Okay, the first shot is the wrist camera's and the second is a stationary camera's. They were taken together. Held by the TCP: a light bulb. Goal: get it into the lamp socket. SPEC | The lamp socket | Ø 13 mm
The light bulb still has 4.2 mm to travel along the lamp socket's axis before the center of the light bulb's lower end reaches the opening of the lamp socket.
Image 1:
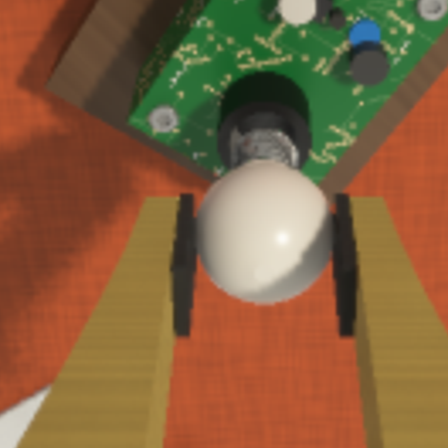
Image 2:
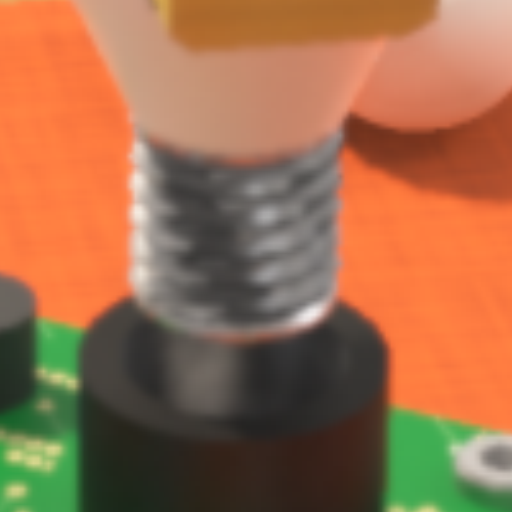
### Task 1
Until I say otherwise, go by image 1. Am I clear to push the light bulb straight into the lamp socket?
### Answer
Yes. It's lined up and straight, so slide it straight in.
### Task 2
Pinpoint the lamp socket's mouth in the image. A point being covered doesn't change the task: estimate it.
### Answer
(264, 144)
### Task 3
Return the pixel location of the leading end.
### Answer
(264, 155)
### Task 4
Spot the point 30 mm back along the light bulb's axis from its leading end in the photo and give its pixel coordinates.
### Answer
(264, 246)
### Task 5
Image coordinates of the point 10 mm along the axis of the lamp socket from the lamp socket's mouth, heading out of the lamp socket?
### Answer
(264, 170)
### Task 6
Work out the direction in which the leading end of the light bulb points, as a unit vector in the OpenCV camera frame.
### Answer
[0.00, -0.53, 0.85]
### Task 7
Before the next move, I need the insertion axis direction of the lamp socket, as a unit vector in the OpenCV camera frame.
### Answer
[0.00, -0.53, 0.85]
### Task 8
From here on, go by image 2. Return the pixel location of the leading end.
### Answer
(234, 291)
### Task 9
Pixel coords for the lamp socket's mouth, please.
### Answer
(233, 355)
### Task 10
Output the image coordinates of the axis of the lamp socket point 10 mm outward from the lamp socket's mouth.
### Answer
(236, 201)
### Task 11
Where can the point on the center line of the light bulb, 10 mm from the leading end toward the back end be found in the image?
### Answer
(237, 134)
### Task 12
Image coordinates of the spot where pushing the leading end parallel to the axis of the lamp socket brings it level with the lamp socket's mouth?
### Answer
(233, 355)
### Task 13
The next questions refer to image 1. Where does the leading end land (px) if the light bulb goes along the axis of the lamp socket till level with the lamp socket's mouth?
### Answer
(264, 144)
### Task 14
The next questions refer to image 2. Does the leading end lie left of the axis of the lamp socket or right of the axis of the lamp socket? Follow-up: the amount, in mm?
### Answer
0.0 mm
